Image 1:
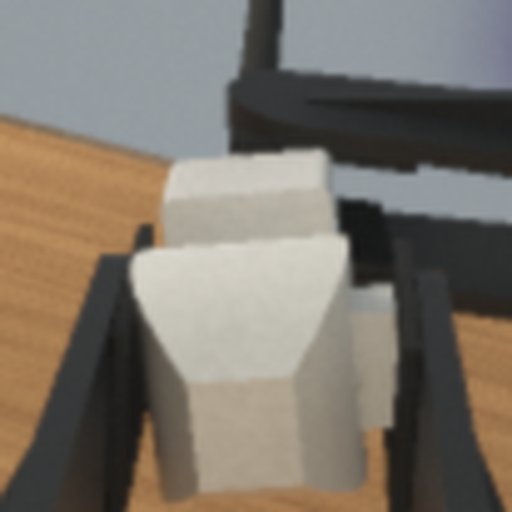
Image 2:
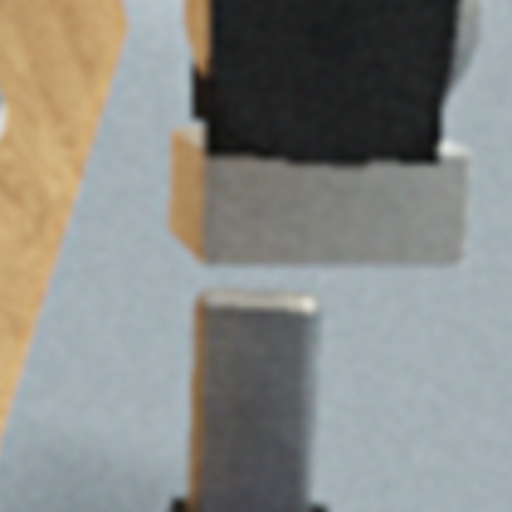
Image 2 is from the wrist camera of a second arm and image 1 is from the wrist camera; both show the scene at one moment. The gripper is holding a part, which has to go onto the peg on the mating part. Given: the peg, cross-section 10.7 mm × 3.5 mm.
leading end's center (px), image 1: (261, 265)
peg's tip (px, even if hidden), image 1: (235, 283)
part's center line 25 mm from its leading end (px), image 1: (248, 405)
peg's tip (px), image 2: (259, 292)
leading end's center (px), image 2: (313, 248)
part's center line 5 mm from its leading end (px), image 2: (316, 187)
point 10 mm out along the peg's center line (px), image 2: (264, 172)
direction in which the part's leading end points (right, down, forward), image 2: [-0.05, 0.98, 0.18]
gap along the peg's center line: 4.3 mm
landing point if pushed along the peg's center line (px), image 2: (310, 299)
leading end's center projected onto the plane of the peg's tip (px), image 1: (263, 245)
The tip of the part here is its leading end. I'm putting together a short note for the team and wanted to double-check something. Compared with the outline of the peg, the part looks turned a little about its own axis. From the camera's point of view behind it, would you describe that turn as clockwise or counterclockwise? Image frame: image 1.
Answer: Counterclockwise
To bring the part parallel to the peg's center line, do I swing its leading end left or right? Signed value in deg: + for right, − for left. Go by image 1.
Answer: 0
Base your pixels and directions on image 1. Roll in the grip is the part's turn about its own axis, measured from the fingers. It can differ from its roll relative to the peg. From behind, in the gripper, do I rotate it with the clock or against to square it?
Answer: with
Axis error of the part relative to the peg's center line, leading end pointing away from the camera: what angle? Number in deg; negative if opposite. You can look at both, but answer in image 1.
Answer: 0
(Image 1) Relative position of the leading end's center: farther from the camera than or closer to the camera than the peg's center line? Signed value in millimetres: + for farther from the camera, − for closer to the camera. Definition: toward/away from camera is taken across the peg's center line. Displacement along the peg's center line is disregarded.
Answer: -4.1
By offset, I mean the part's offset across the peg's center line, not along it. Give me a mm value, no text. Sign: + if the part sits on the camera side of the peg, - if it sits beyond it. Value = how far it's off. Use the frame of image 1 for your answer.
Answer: 4.1
